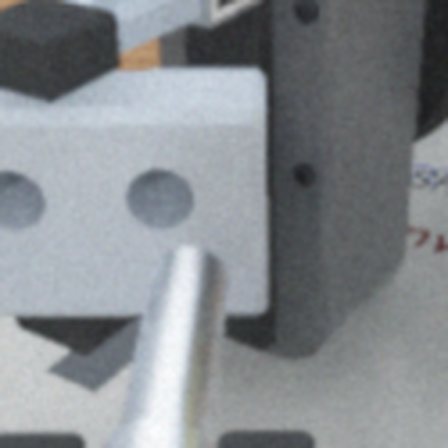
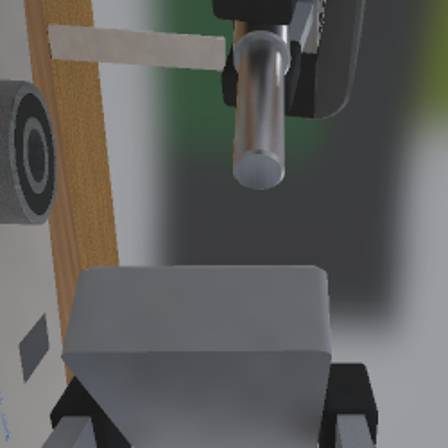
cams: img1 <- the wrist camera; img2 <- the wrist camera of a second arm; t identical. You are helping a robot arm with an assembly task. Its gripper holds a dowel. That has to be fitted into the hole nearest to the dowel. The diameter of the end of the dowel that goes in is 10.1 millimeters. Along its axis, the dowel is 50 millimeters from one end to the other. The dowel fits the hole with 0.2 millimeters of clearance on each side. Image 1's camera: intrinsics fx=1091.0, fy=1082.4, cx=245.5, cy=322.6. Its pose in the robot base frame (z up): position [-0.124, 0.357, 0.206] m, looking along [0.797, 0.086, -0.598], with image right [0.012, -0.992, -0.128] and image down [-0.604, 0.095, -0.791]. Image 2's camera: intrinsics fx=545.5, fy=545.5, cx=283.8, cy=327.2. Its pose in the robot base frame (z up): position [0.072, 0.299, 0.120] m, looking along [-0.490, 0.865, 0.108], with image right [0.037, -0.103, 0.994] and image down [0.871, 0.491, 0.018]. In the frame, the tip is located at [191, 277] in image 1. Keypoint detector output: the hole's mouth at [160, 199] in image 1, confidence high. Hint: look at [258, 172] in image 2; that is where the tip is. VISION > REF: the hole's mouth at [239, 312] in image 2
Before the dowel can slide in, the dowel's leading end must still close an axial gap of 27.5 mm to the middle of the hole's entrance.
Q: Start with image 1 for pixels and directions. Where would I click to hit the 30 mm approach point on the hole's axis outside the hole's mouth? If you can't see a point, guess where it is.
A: [142, 309]
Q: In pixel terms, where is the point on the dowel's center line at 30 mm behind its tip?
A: [166, 425]
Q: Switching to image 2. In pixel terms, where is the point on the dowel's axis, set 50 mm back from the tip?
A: [262, 25]
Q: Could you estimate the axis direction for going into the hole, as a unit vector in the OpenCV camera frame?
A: [0.01, 0.87, -0.49]
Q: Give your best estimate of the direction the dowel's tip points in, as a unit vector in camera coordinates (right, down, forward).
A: [0.01, 0.85, -0.52]
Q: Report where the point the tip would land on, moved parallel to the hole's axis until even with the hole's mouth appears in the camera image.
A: [255, 292]
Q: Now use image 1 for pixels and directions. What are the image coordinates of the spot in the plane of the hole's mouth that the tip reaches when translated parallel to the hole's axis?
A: [201, 180]
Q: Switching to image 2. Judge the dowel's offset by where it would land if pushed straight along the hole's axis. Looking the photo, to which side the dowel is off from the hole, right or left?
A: Right
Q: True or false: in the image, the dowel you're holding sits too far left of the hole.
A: False
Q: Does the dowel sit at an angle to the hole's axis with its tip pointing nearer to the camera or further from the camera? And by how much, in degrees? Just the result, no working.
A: nearer, 1.9°
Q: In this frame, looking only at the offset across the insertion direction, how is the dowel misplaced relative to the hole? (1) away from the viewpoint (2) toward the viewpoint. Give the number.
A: 2
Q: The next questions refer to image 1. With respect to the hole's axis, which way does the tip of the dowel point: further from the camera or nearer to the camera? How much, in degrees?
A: nearer, 0.3°
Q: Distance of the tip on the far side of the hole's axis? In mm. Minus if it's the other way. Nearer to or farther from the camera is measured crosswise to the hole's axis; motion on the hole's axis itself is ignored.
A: -4.4
